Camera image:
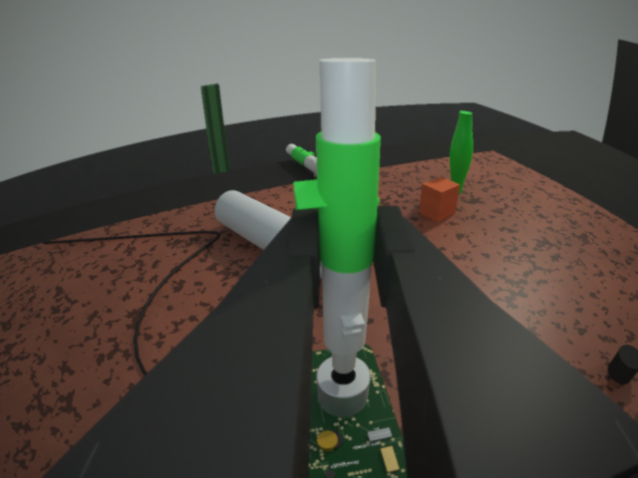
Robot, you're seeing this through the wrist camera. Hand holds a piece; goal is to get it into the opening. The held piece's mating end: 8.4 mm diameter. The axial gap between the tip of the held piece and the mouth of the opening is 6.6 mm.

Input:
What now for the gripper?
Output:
It's lined up and straight, so guide it straight in.
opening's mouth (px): (343, 374)
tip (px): (343, 364)
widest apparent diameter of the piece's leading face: 22 px
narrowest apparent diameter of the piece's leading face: 17 px
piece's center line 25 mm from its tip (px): (345, 316)
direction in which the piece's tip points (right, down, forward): [0.03, 0.85, 0.53]
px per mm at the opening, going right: 2.7
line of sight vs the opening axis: 35°
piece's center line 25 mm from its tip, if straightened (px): (344, 316)
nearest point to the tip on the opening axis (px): (343, 364)
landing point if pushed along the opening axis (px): (343, 375)
